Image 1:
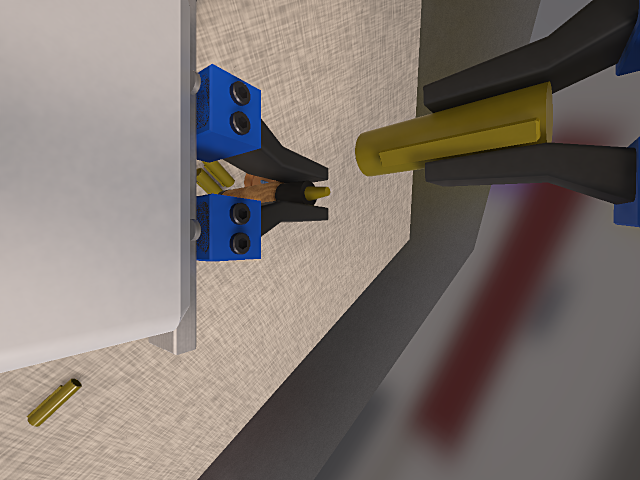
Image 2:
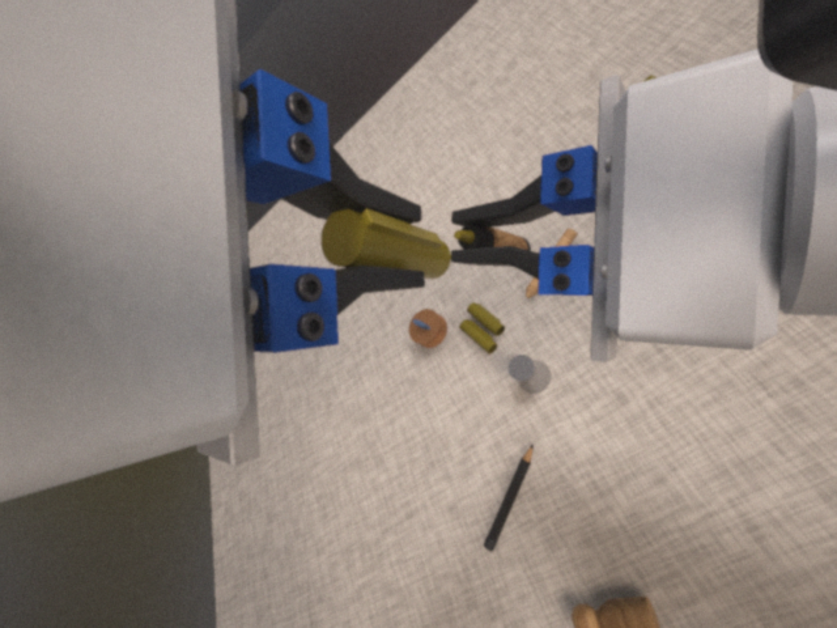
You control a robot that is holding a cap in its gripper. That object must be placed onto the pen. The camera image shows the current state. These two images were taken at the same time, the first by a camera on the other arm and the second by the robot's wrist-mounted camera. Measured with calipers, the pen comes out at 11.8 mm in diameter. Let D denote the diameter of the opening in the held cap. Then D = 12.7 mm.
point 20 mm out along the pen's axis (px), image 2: (430, 227)
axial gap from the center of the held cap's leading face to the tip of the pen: 16.9 mm
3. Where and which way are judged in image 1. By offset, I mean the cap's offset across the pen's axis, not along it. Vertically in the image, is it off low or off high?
High
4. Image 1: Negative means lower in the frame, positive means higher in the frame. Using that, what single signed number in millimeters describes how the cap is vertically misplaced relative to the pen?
+10.7 mm
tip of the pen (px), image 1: (327, 191)
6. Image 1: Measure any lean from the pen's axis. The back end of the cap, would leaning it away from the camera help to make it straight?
Yes
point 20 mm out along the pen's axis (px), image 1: (374, 185)
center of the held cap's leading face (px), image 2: (433, 258)
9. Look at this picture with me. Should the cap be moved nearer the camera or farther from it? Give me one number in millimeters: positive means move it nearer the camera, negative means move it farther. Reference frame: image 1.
+3.7 mm
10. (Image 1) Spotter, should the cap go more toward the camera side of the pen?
Yes
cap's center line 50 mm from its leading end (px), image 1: (544, 117)
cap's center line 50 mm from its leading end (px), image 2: (344, 238)
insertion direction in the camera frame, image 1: [-0.78, 0.00, 0.62]
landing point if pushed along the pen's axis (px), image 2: (455, 262)
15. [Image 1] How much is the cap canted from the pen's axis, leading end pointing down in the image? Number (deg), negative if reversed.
-0.2
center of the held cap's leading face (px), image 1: (367, 154)
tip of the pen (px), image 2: (457, 234)
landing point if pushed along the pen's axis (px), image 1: (328, 162)
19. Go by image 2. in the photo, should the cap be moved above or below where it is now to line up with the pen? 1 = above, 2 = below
1
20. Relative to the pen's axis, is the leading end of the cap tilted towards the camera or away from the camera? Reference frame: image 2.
away
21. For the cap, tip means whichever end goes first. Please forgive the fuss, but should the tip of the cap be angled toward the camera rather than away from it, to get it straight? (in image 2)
Yes
